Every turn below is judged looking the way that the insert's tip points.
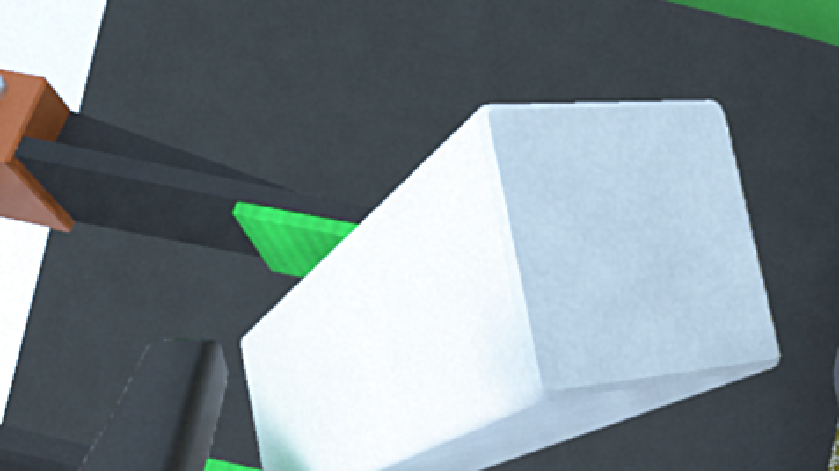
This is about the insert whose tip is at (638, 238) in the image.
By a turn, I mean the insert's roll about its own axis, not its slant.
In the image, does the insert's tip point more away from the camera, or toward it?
Toward

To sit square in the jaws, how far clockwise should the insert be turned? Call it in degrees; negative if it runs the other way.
-29.3

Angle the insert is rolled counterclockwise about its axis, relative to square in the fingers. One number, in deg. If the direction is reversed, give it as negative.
-29.3
